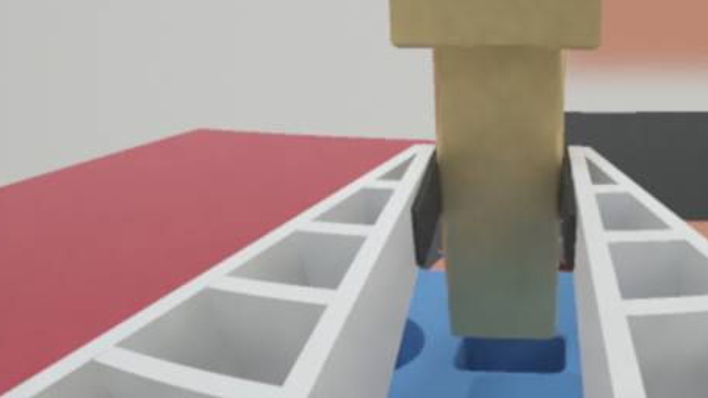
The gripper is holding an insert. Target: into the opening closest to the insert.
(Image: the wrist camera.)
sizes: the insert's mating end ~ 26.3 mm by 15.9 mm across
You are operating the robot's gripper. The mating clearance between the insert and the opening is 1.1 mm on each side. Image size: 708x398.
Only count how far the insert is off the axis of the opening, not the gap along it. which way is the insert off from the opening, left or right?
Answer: left
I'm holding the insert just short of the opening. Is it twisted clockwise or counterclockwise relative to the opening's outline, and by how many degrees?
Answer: Counterclockwise, 3 degrees.
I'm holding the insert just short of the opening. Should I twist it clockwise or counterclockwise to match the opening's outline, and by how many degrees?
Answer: Clockwise, 3 degrees.
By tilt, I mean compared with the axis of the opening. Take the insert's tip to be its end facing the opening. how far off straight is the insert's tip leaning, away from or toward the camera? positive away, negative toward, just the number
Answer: +10°
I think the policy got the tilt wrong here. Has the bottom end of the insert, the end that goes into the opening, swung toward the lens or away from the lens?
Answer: away
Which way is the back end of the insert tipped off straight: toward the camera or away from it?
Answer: The back end is tipped toward the camera.
